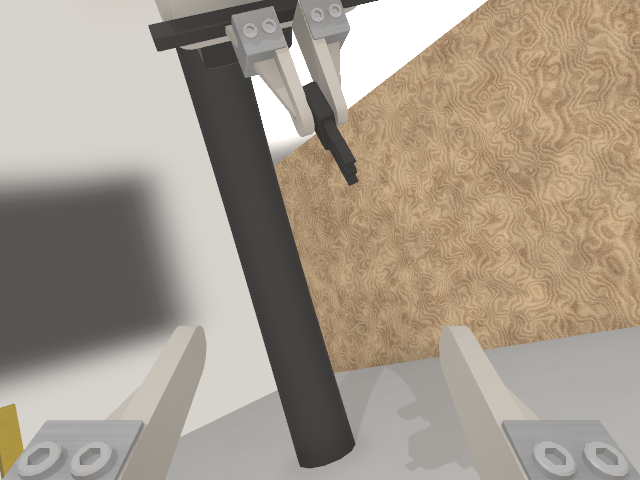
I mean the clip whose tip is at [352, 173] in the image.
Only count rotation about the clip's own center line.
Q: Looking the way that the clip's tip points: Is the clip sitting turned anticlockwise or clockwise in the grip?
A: Clockwise

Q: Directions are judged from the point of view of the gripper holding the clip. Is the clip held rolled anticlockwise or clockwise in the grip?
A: Clockwise

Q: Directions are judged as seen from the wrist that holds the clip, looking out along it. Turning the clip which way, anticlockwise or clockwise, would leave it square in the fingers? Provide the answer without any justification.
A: Anticlockwise

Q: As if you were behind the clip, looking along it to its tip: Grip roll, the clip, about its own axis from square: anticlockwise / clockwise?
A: Clockwise
